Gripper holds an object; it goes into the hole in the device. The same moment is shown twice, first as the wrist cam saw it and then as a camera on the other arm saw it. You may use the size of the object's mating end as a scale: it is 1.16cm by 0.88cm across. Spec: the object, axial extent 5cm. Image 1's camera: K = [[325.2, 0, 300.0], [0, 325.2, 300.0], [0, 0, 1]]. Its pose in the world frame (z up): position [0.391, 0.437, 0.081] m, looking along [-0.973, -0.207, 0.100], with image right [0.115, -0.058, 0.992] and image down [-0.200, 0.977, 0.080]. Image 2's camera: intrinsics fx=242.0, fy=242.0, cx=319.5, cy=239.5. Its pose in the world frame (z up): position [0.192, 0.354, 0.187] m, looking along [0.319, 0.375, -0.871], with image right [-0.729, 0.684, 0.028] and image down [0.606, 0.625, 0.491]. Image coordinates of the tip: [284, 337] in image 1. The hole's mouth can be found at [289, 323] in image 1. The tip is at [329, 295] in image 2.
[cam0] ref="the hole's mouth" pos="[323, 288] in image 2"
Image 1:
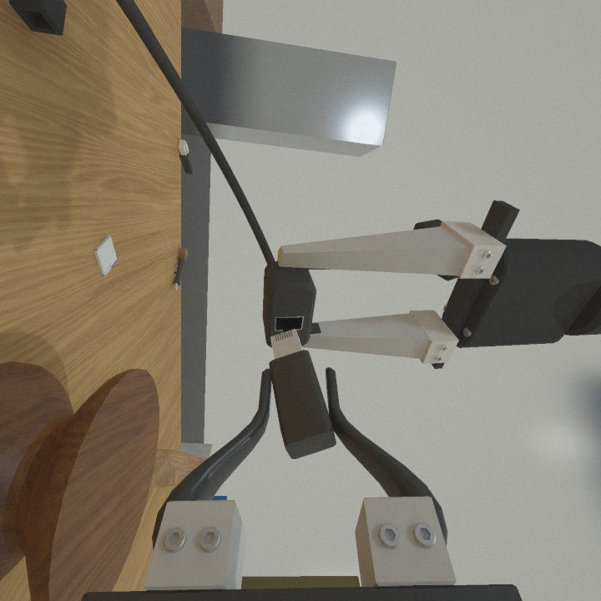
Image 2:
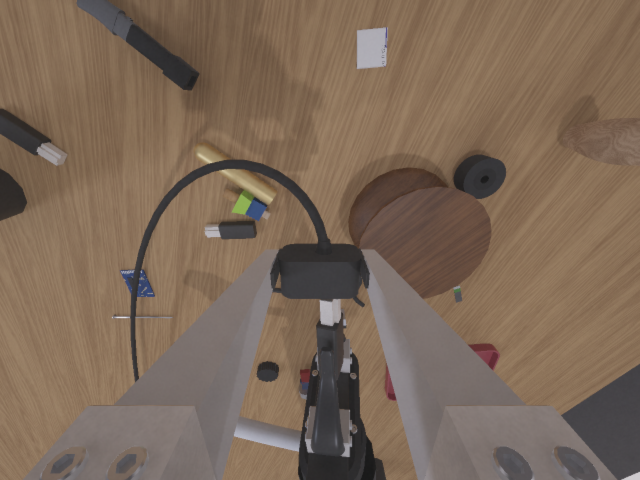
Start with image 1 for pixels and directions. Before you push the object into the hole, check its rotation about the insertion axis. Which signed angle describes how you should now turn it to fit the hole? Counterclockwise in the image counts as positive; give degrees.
-20°
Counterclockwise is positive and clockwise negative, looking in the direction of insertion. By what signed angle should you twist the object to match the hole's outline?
-20°
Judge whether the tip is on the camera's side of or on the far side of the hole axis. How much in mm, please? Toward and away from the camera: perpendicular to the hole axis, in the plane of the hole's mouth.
Far side, 2.3 mm
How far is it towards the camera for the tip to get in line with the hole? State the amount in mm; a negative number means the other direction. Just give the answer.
+2.3
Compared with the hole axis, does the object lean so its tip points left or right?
Left
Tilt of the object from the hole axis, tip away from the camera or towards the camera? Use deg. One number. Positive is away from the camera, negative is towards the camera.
-3
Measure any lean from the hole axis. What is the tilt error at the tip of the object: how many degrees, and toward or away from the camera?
3° toward the camera
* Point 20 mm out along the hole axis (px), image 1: [296, 354]
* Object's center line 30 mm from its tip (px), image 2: [330, 340]
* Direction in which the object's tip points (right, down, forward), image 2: [-0.04, -0.94, -0.33]
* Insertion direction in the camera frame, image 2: [0.00, -0.93, -0.36]
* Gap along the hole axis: 5.8 mm
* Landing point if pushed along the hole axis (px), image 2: [329, 285]
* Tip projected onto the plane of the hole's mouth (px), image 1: [283, 328]
